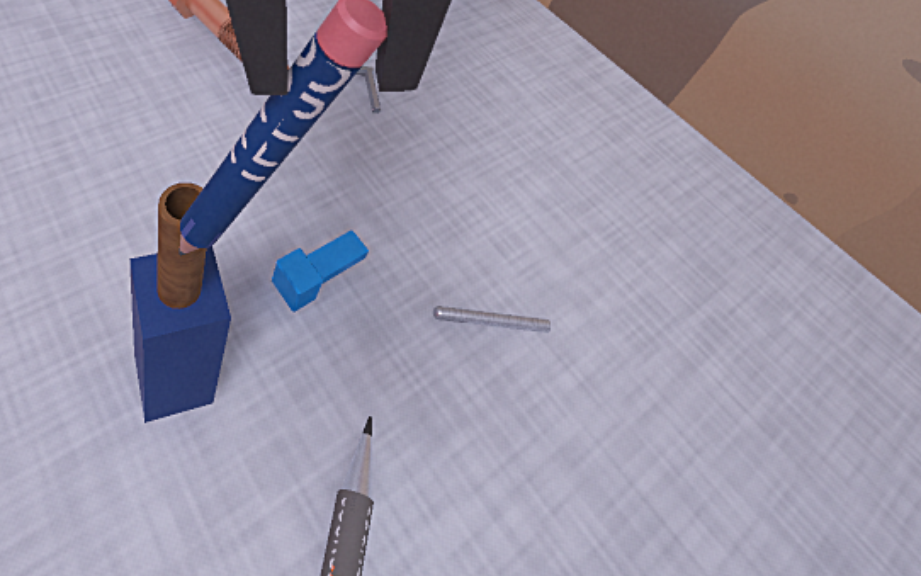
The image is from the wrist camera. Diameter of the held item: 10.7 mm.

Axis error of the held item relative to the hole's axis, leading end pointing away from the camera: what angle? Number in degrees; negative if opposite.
+1
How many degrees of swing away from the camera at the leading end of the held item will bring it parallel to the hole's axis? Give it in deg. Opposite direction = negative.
-1
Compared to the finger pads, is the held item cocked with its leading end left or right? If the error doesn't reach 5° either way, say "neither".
left
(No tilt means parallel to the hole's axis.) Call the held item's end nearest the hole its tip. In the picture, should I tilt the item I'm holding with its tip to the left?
No
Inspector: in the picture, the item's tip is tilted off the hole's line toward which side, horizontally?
Left
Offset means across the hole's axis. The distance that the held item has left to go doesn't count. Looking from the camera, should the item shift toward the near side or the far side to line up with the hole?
Far side
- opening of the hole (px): [185, 203]
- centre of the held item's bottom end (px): [180, 253]
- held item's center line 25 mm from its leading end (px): [215, 208]
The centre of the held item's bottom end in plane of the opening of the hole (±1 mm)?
yes
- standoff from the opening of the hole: 0.03 cm
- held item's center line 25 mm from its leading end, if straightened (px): [184, 202]
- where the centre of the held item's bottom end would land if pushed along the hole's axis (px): [180, 254]
